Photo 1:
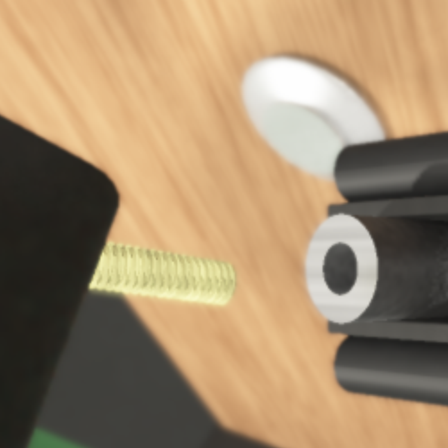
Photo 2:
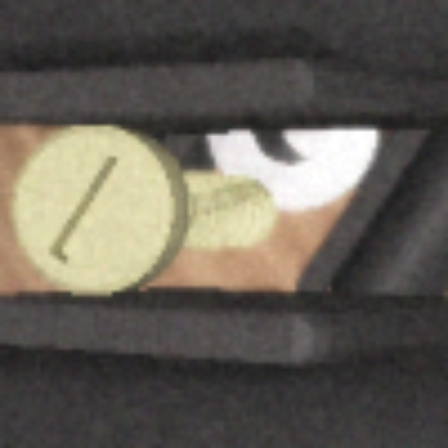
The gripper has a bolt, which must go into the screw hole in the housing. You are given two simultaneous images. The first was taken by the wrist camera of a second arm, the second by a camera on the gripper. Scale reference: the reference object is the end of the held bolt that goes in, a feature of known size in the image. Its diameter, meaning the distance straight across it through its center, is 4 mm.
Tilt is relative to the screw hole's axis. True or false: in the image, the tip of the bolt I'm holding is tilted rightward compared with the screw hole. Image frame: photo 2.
True

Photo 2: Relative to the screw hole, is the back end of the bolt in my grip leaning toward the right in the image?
No

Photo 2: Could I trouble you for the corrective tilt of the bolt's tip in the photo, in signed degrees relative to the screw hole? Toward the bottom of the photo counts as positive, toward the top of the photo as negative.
-3°

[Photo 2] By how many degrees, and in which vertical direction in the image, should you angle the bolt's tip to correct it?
3° up

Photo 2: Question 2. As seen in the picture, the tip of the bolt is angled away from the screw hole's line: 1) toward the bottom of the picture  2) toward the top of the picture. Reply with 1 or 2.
1

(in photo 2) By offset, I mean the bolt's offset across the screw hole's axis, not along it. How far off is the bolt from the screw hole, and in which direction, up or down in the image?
4.7 mm down

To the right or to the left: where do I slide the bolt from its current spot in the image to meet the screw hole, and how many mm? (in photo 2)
To the right, 1.5 mm

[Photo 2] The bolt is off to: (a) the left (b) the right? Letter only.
a
